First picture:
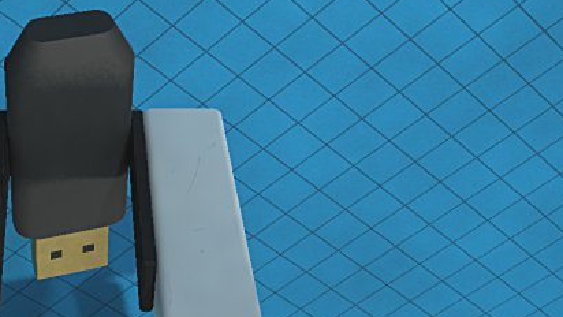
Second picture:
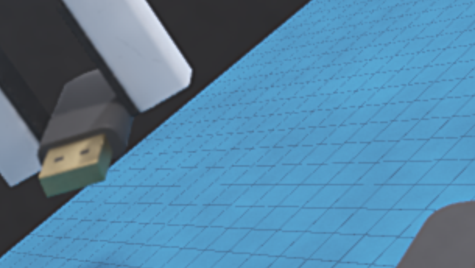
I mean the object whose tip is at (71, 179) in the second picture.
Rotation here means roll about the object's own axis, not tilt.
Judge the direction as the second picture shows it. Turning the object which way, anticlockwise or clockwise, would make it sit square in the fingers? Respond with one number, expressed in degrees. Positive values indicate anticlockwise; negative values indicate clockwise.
13

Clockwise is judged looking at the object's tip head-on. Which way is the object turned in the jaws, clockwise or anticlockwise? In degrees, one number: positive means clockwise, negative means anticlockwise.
13

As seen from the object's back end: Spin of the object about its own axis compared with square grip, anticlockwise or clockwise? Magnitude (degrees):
Anticlockwise, 13°

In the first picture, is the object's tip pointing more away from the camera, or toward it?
Away
